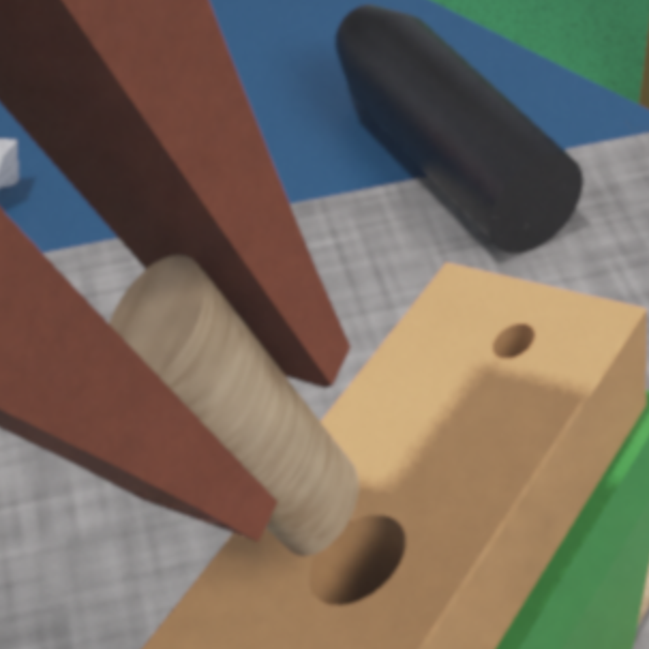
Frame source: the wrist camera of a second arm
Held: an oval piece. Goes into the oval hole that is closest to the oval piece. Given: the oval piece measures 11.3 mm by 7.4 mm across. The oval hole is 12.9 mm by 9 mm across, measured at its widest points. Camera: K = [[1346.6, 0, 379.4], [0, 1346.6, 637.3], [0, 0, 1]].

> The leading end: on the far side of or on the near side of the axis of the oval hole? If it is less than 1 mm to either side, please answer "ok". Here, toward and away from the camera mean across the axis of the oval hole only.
far side
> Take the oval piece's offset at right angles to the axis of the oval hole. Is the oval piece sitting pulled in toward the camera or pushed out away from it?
Pushed out away from the camera, 2.2 mm.
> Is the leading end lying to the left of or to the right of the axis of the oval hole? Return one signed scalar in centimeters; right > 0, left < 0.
-0.24
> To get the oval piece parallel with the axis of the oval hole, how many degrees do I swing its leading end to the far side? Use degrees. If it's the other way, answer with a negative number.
-17
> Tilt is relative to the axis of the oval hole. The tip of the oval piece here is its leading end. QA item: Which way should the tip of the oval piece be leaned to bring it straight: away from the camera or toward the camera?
The tip should be leaned 17° toward the camera.
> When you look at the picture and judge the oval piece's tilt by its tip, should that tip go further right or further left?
The tip should go further left.
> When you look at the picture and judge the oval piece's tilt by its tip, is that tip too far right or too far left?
The tip is too far right.
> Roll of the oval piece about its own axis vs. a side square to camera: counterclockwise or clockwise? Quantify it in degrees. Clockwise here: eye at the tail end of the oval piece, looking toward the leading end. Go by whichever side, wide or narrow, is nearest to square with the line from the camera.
counterclockwise, 26°
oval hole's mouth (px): [357, 559]
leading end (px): [319, 505]
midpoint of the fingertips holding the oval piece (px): [251, 429]
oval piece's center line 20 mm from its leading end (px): [241, 418]
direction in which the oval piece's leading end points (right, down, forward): [0.30, 0.29, 0.91]
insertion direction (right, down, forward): [0.15, 0.61, 0.78]
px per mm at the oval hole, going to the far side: 7.2
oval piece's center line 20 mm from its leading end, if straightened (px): [278, 350]
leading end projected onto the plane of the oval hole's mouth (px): [331, 549]
